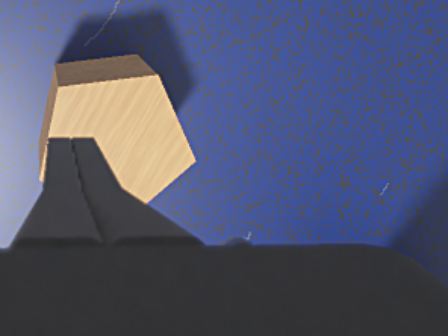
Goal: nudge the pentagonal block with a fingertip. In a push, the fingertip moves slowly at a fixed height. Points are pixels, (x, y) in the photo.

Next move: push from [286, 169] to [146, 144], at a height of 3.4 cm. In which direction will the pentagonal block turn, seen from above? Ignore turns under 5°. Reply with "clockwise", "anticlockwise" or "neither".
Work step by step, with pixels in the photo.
In the photo, it goes mostly left.
The center of mass is at [107, 128]. Projected to the push's height, it's at [111, 138].
The push's line passes through the center of mass.
Pushing left, through the center of mass, slides it with almost no turn.
Answer: neither
